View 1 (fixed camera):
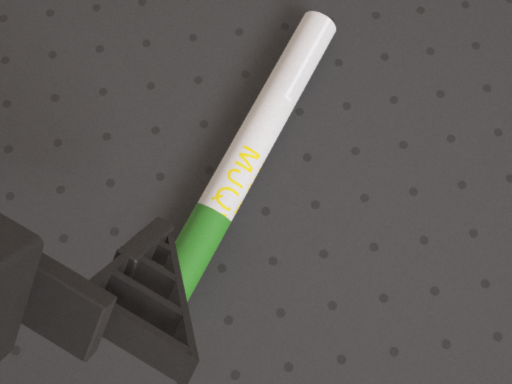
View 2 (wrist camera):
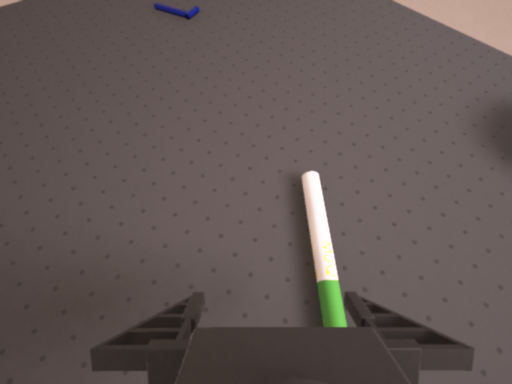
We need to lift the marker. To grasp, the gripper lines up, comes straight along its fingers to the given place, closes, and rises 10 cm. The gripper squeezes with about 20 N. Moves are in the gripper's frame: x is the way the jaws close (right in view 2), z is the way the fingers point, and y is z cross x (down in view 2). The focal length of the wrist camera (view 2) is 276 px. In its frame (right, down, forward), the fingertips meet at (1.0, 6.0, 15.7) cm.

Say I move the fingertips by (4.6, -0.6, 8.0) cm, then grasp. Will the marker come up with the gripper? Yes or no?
Yes

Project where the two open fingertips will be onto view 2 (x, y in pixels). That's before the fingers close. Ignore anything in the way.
(276, 242) and (369, 242)

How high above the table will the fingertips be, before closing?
0.5 cm

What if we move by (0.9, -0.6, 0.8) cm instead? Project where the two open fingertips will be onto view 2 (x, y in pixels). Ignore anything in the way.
(221, 281) and (354, 281)

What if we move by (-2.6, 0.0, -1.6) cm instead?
(148, 315) and (303, 315)

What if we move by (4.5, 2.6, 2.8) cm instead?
(279, 312) and (395, 312)

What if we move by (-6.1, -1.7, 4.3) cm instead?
(129, 244) and (240, 244)

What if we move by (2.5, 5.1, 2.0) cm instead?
(249, 353) and (368, 353)

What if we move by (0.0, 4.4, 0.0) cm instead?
(207, 368) and (340, 368)

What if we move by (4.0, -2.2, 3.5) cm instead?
(271, 241) and (387, 240)

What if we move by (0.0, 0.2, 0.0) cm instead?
(204, 301) and (343, 300)
